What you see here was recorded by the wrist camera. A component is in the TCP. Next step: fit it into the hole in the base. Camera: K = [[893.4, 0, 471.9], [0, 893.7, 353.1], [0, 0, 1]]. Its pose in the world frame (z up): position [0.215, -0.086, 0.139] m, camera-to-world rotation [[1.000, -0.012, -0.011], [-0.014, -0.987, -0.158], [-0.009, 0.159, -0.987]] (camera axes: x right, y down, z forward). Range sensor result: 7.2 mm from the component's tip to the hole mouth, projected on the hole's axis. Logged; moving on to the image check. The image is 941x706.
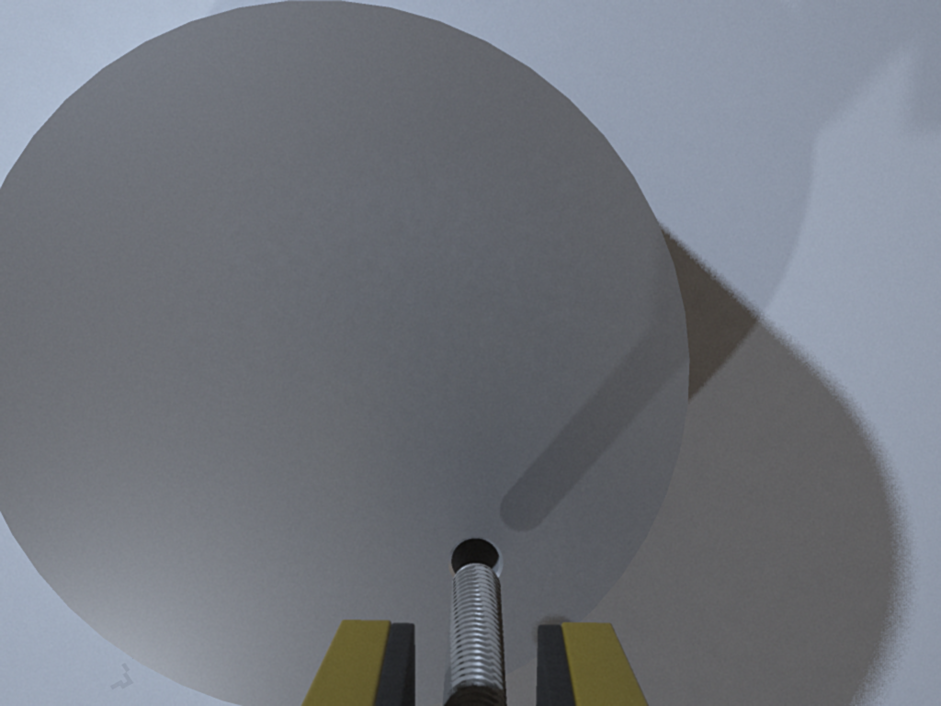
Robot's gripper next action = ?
It's lined up and straight, so slide it straight in.
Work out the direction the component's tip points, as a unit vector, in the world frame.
[0.00, 0.00, -1.00]
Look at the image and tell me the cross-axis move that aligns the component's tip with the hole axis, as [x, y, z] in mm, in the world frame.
[-0.1, -0.1, 0.0]
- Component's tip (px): [476, 585]
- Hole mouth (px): [475, 562]
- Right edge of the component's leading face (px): [500, 585]
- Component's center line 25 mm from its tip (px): [474, 697]
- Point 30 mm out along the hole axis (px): [473, 685]
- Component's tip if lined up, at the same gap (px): [475, 585]
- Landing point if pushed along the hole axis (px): [476, 562]
